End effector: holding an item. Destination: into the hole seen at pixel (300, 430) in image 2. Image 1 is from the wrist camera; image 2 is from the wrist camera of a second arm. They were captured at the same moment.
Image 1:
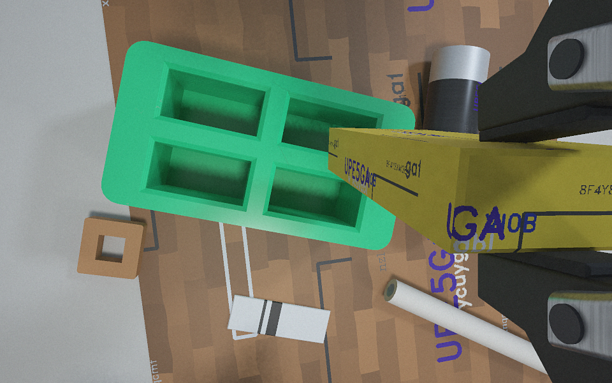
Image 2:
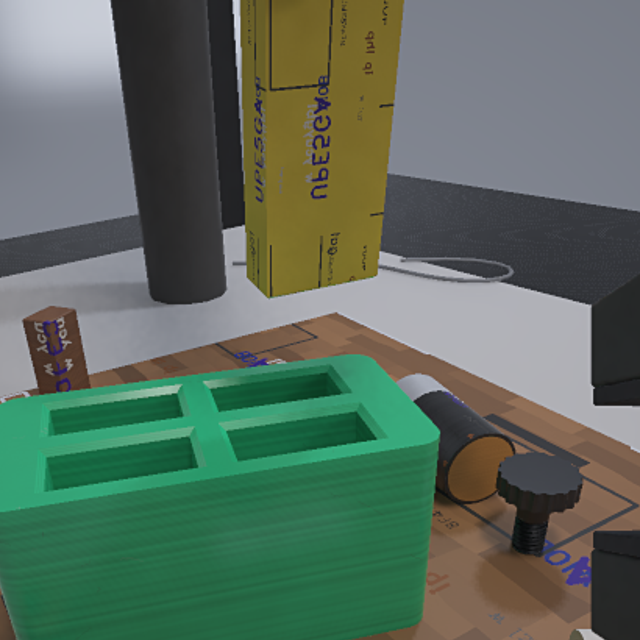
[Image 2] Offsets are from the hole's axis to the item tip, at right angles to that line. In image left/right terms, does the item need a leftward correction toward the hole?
Yes

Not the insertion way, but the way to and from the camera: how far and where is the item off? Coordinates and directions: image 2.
24 mm too far from the camera

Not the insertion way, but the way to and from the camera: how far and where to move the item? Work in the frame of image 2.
24 mm closer to the camera

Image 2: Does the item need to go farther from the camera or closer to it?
Closer to the camera, by 24 mm.

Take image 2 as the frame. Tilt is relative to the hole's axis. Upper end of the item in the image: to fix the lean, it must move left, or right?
left

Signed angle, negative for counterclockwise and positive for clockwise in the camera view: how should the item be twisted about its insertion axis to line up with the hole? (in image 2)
11°

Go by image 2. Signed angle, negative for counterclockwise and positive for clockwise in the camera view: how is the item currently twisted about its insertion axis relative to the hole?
-11°

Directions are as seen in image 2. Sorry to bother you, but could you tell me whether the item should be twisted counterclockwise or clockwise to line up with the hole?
Clockwise

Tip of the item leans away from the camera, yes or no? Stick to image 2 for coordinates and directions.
Yes
